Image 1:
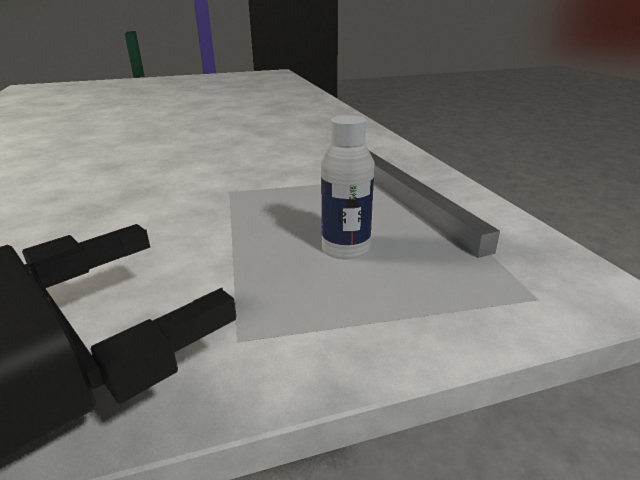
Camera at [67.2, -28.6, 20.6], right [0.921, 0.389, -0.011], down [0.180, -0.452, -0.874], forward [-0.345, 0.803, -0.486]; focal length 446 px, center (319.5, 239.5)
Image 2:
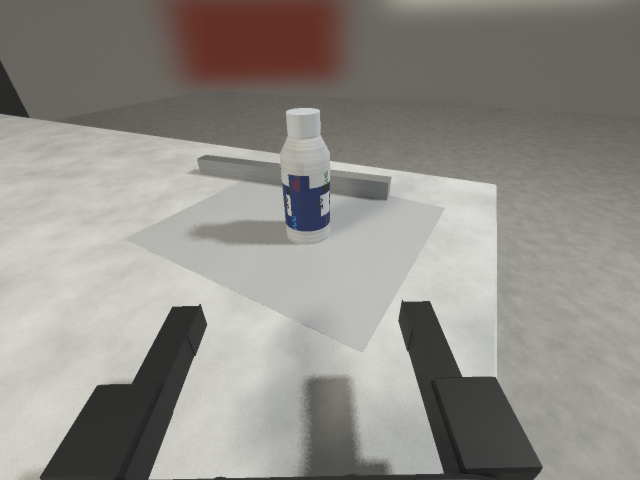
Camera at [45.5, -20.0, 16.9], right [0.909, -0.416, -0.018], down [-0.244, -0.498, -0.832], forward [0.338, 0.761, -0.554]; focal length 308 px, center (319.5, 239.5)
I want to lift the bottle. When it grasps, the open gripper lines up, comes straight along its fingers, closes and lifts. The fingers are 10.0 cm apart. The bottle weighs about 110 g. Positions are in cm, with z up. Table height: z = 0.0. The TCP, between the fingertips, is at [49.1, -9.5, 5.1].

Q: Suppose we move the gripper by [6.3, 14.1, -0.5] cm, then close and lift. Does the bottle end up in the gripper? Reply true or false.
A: true
